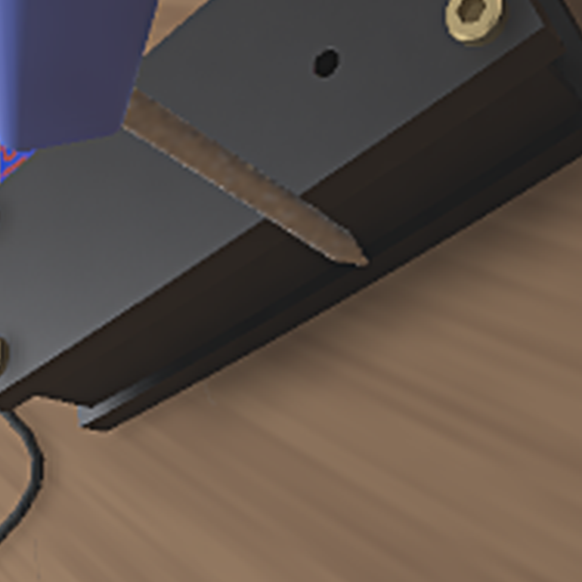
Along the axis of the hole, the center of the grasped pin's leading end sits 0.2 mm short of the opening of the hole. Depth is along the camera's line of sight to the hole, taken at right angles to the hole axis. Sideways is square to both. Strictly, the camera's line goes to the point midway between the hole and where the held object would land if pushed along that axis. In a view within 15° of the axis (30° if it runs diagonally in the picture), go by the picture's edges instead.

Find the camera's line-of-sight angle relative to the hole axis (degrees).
45.9

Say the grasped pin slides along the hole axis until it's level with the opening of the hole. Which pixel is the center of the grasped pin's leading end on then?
[366, 263]

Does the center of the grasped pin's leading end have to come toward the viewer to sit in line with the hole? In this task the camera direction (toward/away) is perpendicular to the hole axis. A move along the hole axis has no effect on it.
no

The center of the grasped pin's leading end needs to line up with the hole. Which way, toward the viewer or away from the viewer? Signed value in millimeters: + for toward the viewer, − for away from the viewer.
-19.5

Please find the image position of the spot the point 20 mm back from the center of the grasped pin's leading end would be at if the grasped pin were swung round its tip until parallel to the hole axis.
[237, 203]

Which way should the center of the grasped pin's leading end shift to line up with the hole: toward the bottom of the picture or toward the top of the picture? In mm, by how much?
16.6 mm up

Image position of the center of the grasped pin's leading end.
[365, 263]

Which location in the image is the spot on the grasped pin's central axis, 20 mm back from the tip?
[244, 181]

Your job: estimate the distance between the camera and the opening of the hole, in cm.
11.2 cm

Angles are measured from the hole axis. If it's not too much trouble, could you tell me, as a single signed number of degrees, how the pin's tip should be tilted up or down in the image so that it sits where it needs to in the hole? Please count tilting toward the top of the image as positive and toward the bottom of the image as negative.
+5.5°

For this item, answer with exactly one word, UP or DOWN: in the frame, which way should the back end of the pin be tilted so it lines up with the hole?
DOWN

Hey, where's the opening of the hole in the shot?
[325, 62]
